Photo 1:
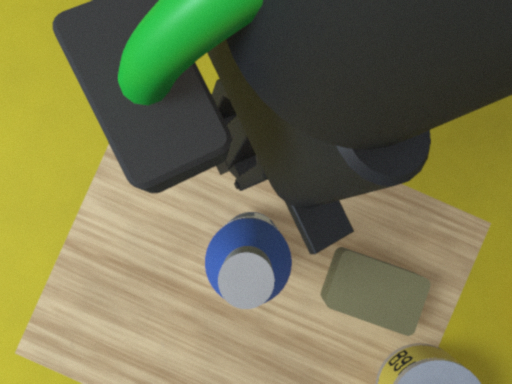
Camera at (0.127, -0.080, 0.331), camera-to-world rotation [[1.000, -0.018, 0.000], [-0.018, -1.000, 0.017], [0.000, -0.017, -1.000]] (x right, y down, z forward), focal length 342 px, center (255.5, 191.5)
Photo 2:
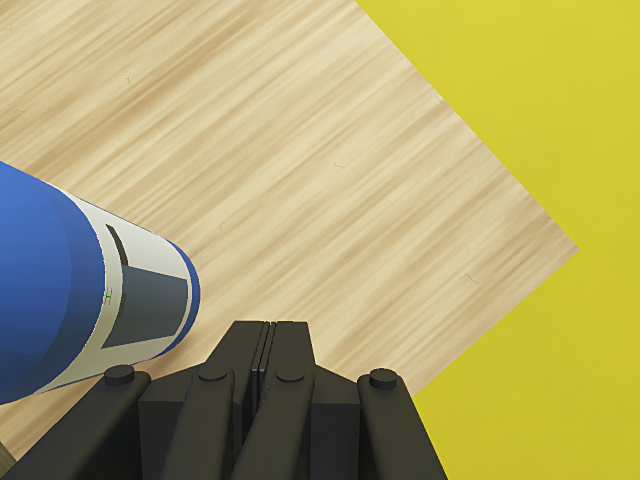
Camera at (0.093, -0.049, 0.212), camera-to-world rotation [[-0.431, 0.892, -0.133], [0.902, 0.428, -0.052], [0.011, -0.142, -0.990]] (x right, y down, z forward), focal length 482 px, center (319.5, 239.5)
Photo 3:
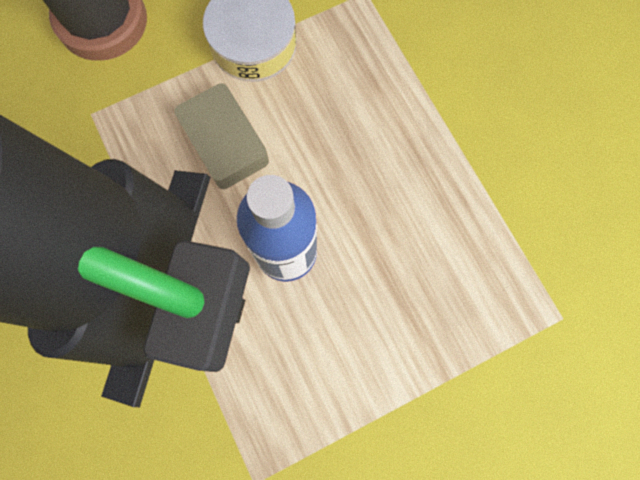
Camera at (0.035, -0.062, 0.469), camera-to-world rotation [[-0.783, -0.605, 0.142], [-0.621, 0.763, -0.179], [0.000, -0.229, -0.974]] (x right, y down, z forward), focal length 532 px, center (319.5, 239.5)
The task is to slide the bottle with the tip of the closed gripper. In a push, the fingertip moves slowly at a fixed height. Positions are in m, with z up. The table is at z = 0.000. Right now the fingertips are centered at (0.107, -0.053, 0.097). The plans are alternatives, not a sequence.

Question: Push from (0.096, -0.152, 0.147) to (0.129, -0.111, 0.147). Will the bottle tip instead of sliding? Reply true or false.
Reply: true

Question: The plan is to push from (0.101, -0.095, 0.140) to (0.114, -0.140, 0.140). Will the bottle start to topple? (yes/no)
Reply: yes

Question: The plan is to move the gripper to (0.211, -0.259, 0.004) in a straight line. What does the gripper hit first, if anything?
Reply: The bottle
